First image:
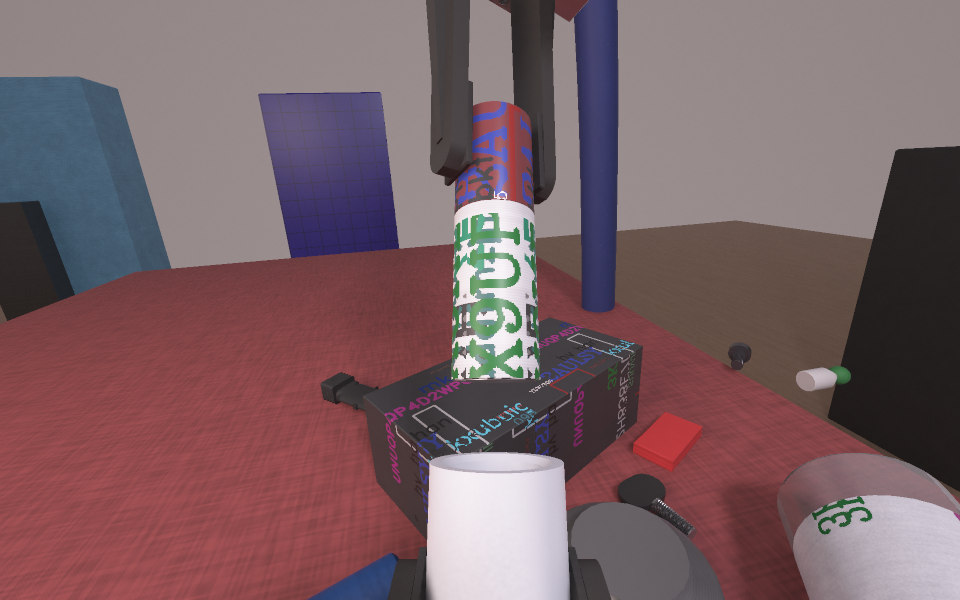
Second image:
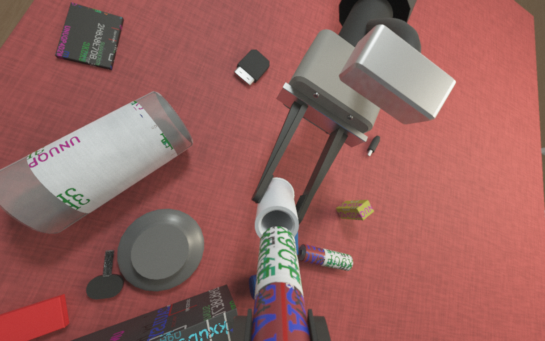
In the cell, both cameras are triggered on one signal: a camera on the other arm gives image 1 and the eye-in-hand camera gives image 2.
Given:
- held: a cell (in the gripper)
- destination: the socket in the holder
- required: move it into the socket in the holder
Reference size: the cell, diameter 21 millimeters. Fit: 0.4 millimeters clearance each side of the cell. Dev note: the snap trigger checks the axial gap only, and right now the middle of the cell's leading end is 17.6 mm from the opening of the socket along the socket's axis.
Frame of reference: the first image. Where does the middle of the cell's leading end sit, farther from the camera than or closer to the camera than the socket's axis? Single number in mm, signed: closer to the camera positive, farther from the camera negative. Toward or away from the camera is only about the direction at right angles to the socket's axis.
0.0

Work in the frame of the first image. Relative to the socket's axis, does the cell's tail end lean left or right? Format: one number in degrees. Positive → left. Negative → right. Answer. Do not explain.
0
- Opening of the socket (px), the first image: (496, 461)
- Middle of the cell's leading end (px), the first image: (495, 381)
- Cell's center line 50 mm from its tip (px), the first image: (494, 191)
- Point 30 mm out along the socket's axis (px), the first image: (495, 329)
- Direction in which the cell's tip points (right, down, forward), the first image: [0.00, 0.97, -0.25]
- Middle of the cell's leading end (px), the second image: (277, 241)
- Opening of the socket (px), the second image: (276, 225)
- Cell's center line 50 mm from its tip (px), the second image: (279, 319)
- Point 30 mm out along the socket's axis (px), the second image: (277, 255)
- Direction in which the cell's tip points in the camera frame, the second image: [0.00, -0.29, 0.96]
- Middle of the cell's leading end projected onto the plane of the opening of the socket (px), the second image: (276, 225)
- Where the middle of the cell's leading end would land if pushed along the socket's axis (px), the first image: (496, 461)

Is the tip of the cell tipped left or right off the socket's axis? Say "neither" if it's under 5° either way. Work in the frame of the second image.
neither

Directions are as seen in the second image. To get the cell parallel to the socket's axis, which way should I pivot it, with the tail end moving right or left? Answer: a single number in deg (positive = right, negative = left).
0
